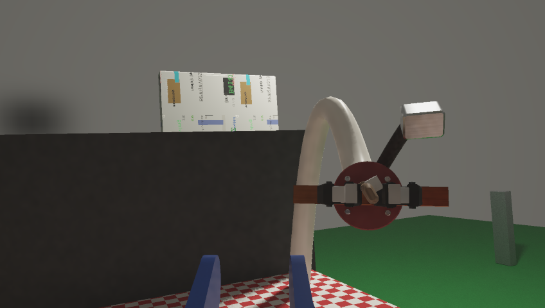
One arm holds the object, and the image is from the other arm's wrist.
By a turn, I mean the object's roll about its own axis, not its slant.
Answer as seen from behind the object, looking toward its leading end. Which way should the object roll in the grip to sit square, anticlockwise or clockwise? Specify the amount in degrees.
30° anticlockwise

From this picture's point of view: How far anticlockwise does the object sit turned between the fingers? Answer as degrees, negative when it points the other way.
+30
